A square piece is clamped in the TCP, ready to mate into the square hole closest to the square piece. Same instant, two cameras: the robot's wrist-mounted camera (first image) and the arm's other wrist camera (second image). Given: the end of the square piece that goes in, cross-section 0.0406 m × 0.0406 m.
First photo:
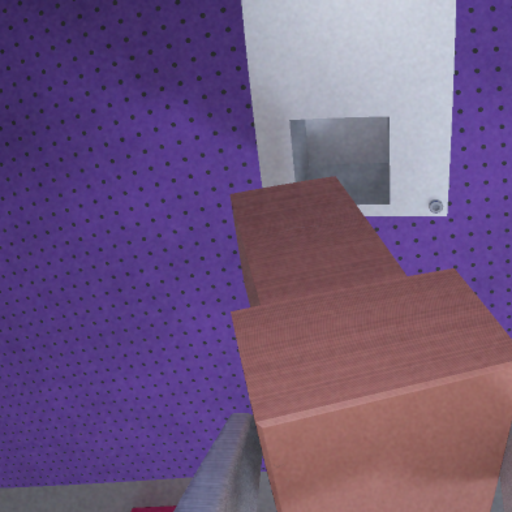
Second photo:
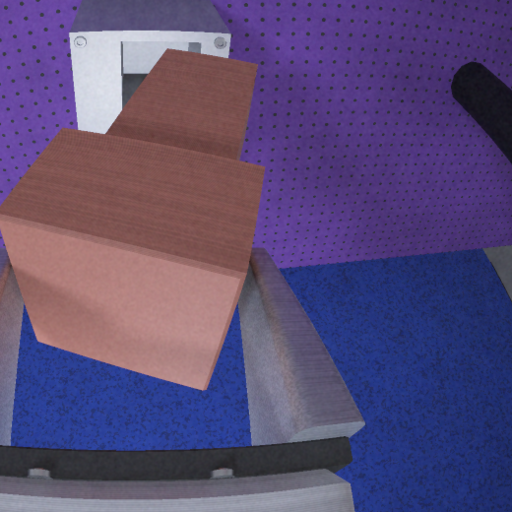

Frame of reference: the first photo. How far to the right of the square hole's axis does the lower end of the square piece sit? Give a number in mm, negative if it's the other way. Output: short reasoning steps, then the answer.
Tip at (287, 229), square hole at (341, 162)
Gap along the axis ≈ 42.0 mm
Pushed straight in, it lands at (299, 186)
Its miss has a component of 36.1 px to the left
Scale that way ≈ 2.22 px/mm
Offset = 36.1 / 2.22 = 16.3 mm
Answer: -16.3
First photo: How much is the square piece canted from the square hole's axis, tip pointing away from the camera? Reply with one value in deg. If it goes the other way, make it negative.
5
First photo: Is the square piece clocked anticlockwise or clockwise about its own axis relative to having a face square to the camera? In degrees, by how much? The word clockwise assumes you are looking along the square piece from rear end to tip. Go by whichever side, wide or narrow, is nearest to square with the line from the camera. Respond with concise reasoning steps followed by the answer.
Across its tip, its midline runs from (239, 239) to (334, 221)
Square to the camera, that would run from (243, 249) to (331, 210)
So it's rolled about 15° clockwise
Answer: clockwise, 15°
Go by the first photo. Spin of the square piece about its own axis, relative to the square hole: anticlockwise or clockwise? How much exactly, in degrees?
clockwise, 1°
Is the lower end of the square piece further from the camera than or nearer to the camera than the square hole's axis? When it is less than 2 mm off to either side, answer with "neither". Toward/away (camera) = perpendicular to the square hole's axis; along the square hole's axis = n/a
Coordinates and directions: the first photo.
further
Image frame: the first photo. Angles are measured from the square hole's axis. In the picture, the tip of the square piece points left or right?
left
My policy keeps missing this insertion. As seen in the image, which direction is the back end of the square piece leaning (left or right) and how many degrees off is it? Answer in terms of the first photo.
Right, 18 degrees
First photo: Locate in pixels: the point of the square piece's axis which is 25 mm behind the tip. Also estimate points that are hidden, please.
(300, 259)
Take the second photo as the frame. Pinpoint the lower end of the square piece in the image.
(208, 93)
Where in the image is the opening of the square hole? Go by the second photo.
(160, 76)
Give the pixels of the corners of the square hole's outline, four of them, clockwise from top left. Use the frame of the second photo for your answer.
(120, 41), (201, 42), (195, 110), (122, 109)
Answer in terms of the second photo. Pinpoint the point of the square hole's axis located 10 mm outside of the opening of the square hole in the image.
(161, 84)
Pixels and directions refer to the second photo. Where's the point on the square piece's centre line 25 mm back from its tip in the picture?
(197, 118)
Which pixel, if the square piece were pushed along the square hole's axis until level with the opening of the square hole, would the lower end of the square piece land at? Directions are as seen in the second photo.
(197, 59)
